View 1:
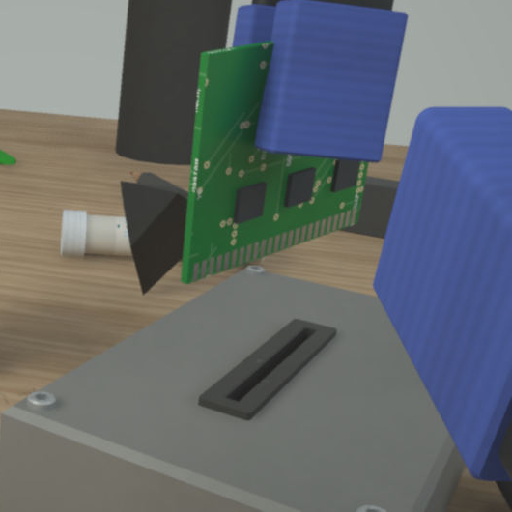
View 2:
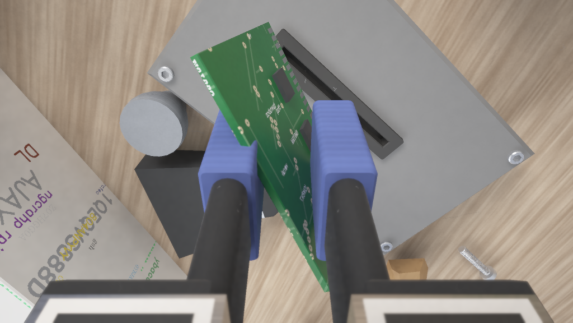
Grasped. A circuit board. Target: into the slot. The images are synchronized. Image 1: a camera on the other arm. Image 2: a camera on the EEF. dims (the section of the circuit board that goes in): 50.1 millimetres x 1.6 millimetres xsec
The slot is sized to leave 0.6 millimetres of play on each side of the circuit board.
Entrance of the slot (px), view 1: [275, 359]
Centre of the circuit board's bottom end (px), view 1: [275, 250]
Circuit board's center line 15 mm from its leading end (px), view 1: [285, 180]
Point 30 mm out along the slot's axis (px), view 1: [294, 227]
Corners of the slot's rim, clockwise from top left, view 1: [224, 396], [305, 326], [316, 329], [237, 400]
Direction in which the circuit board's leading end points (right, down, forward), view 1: [-0.01, 0.90, 0.43]
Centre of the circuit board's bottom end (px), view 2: [308, 110]
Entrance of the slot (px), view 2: [336, 100]
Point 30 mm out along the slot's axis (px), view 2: [342, 140]
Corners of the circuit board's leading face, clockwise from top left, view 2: [264, 26], [269, 23], [347, 182], [342, 184]
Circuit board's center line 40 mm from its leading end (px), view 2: [272, 181]
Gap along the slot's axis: 27.6 mm
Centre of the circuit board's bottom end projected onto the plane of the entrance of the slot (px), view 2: [309, 77]
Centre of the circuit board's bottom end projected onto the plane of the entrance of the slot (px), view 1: [257, 378]

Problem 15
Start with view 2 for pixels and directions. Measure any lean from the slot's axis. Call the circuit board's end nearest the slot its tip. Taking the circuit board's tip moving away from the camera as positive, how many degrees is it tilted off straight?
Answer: 5°

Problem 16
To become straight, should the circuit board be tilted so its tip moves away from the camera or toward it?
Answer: It should be tilted so its tip moves toward the camera.

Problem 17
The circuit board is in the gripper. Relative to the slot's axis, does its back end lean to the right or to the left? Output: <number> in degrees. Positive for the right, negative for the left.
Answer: -9

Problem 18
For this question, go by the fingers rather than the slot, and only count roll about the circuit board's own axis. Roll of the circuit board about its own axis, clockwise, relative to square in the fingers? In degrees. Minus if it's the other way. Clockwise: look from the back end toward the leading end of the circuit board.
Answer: -27

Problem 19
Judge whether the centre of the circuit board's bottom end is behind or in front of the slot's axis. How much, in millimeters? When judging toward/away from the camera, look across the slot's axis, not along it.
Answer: In front, 8.9 mm

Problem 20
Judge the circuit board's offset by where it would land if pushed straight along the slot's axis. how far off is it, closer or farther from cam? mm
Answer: closer, 8.9 mm

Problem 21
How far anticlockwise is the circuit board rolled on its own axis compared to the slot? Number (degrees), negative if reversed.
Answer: -21

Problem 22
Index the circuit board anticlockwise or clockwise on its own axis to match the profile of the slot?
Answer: Anticlockwise

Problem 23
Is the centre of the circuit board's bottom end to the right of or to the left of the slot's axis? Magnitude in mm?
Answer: Left, 8.7 mm

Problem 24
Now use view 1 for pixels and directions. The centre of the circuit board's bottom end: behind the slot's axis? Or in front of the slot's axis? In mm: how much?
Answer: In front, 12.1 mm
